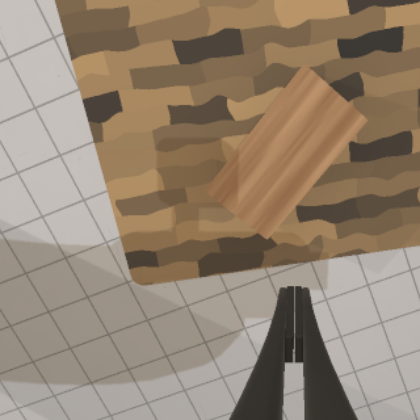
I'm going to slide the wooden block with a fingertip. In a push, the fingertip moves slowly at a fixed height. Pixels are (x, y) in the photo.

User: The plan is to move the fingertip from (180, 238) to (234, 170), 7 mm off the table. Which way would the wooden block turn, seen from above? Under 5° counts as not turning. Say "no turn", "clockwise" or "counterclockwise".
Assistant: clockwise
